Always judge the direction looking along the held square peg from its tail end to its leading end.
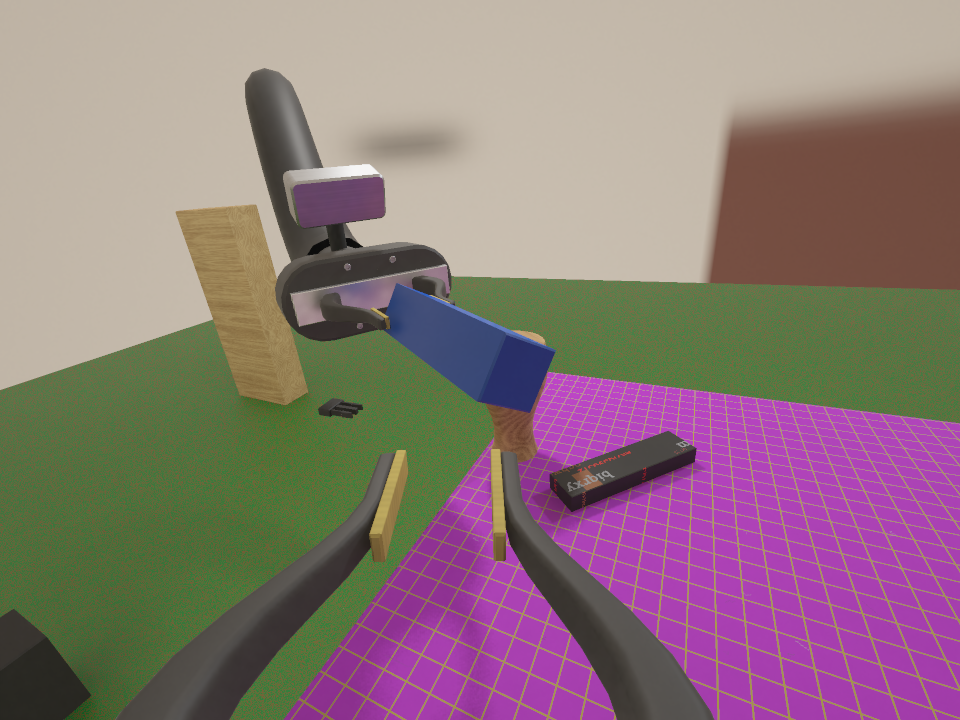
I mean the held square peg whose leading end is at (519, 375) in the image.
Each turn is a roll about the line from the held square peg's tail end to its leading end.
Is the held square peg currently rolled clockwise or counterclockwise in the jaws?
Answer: counterclockwise
